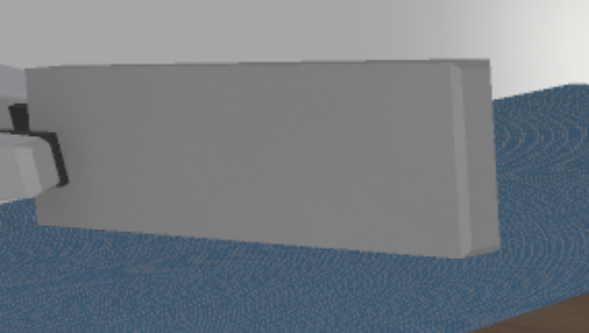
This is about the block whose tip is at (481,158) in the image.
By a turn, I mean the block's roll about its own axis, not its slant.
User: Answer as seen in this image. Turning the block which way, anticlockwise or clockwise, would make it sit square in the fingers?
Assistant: Anticlockwise
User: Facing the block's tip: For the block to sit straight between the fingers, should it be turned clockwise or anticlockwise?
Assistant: Anticlockwise
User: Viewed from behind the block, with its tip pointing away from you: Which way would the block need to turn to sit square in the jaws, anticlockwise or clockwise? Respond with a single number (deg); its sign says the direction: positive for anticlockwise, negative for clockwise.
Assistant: -14
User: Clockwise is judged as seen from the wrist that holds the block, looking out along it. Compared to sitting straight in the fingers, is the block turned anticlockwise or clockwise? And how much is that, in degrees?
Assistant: Anticlockwise, 14 deg
